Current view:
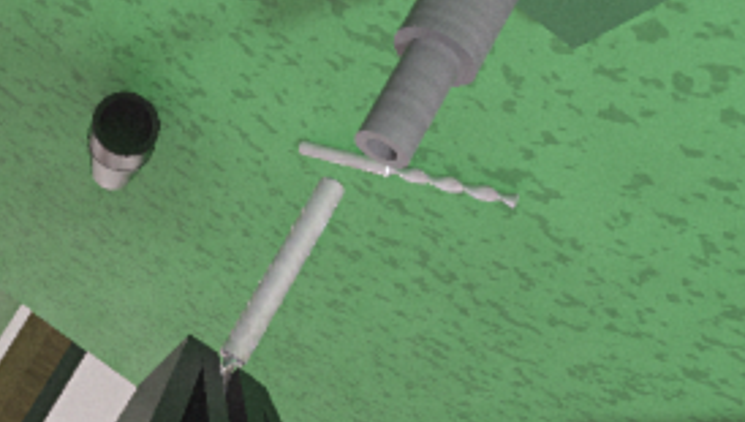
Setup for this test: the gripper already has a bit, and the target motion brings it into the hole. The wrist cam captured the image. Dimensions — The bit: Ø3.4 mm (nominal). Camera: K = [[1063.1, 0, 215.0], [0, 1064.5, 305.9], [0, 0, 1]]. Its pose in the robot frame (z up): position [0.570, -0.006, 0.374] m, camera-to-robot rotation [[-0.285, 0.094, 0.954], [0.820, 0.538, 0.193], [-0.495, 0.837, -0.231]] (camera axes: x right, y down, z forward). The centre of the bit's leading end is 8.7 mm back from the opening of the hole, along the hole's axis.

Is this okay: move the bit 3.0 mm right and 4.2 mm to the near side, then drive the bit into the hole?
No. That move goes the wrong way. Move the bit 3.0 mm right and 4.2 mm to the far side. Then push it straight in.

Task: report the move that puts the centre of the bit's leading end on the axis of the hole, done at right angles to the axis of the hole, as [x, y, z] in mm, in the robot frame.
[3.3, 4.0, 0.0]

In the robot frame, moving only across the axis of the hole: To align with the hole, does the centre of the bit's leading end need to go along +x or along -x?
+x

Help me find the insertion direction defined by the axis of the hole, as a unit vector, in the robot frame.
[0.00, 0.00, -1.00]

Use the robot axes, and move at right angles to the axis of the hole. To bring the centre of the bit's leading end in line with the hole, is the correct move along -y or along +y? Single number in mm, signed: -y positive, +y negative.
-4.0

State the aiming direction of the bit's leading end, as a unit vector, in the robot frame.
[0.00, 0.00, -1.00]

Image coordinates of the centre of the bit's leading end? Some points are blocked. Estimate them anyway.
[333, 183]

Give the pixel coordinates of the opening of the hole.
[381, 150]

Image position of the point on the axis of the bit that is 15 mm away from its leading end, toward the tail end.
[272, 288]

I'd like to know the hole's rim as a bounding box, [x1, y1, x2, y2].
[365, 139, 397, 160]

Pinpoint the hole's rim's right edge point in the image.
[396, 158]

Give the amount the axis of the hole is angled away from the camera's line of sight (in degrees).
65

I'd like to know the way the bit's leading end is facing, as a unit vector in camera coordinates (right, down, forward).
[0.50, -0.84, 0.23]

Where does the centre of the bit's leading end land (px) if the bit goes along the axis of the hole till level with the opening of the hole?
[367, 124]
